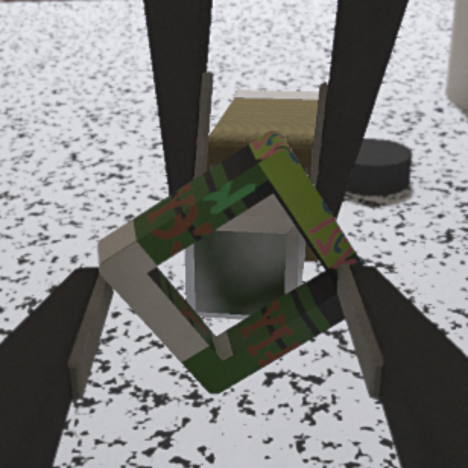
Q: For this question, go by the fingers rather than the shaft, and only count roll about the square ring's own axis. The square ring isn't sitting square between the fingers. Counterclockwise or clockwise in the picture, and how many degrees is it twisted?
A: Counterclockwise, 31°
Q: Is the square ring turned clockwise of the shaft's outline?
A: No.
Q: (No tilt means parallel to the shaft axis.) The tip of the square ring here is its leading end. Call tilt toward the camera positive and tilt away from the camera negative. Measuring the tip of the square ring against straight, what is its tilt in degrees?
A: +4°
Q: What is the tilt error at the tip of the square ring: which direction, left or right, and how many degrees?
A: Left, 21°
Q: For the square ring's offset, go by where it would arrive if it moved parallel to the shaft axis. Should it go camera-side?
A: No.
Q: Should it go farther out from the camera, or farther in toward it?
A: Farther out from the camera, 6.6 mm.
